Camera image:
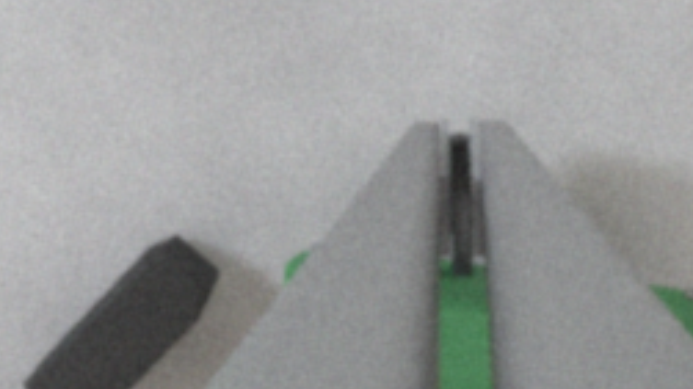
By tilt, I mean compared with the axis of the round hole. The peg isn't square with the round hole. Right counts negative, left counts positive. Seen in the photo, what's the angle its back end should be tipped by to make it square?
-8.4°

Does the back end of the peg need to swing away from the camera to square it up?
Yes

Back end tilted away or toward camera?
toward

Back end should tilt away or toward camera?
away

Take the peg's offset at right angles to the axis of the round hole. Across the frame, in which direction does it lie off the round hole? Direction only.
right

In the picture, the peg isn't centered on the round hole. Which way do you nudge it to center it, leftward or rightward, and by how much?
Leftward, 3 mm

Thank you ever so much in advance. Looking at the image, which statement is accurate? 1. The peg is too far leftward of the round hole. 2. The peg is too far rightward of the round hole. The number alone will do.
2
